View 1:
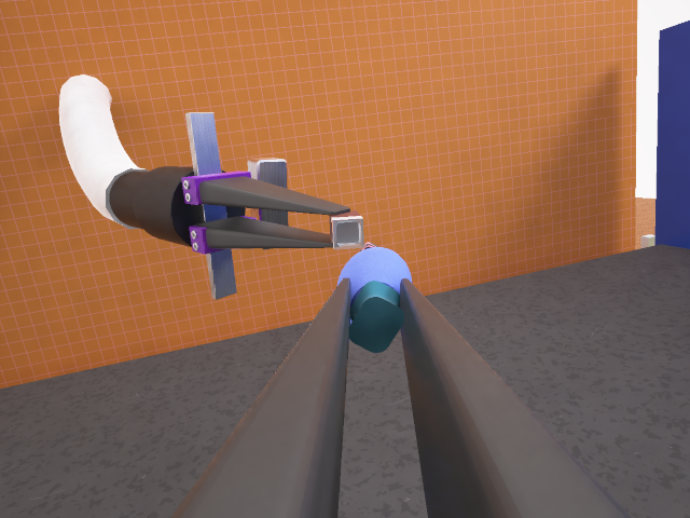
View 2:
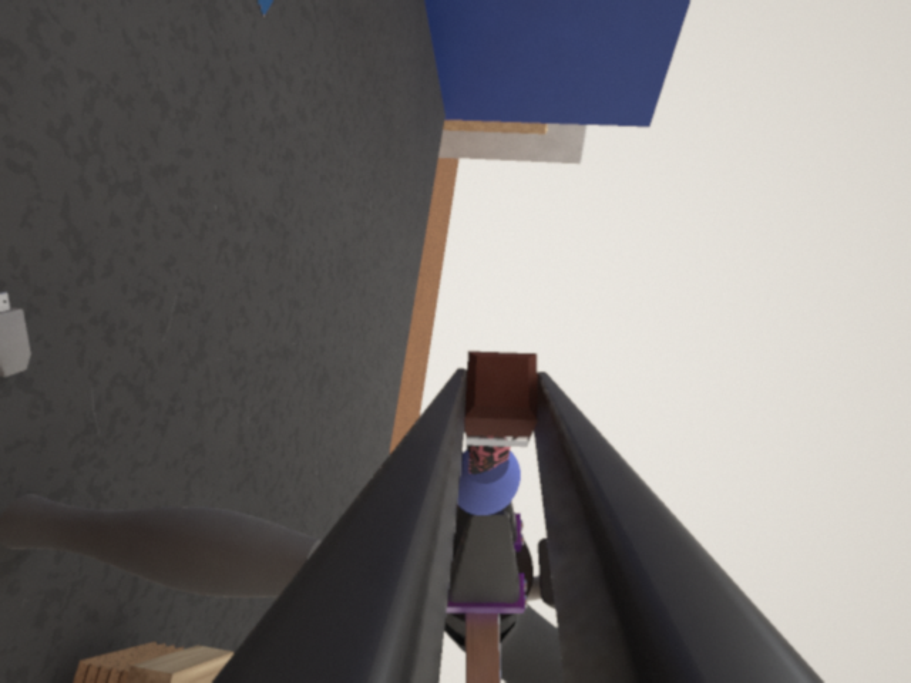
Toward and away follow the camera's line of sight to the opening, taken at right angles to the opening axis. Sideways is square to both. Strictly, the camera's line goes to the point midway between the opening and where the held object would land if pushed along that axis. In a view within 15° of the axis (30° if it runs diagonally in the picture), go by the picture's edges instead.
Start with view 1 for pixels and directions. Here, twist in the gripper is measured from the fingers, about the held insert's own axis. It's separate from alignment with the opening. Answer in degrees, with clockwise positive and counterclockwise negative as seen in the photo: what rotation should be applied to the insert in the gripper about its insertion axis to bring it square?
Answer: -28.7°

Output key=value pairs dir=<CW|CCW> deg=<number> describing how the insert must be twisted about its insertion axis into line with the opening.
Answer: dir=CCW deg=31.1

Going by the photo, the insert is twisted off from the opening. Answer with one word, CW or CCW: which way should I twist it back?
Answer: CCW

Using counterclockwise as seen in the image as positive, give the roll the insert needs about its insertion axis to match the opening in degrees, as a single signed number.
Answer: 31.1

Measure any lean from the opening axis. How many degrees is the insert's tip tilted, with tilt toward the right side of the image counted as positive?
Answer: 8.2°

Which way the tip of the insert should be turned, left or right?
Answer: It should be turned to the left.

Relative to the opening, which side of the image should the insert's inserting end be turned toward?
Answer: Left

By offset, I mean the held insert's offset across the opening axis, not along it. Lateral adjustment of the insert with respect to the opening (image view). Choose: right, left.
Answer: Left

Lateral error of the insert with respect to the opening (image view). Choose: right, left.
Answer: Right

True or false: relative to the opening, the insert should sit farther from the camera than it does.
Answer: False

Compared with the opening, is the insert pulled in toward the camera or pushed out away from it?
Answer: Pushed out
